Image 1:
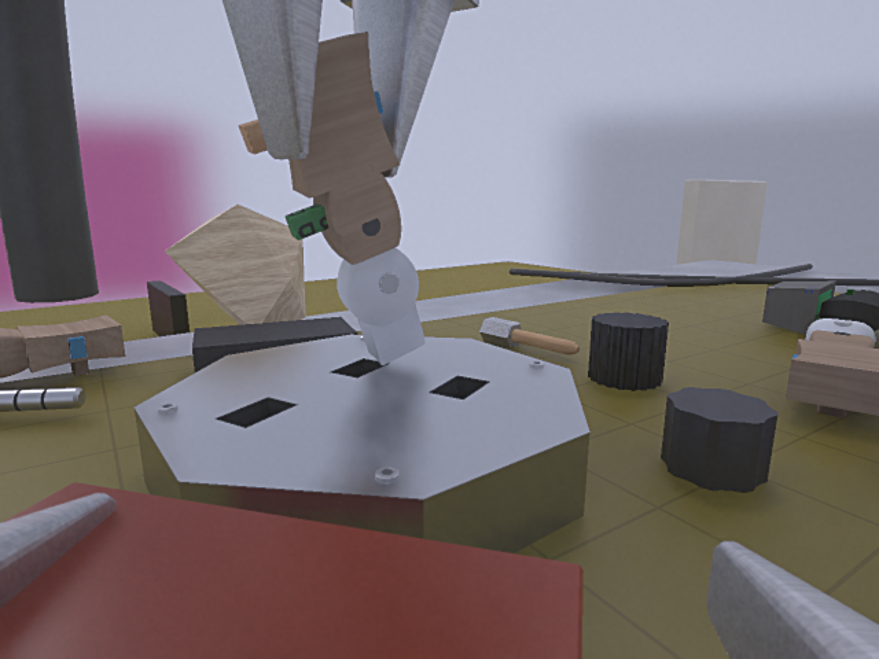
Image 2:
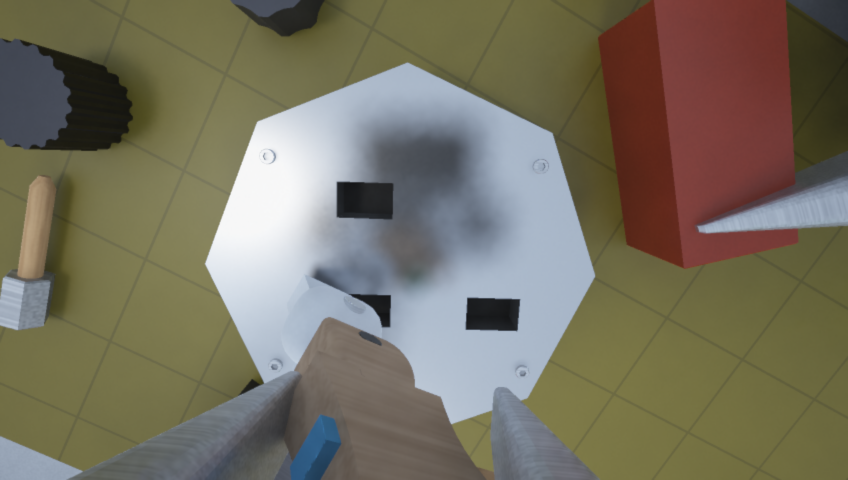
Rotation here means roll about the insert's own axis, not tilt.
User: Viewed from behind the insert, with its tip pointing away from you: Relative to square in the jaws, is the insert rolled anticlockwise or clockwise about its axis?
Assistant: clockwise
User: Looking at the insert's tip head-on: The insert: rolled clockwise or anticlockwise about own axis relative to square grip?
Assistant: anticlockwise
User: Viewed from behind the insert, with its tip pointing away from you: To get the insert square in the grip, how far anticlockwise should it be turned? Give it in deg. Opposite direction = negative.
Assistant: 31
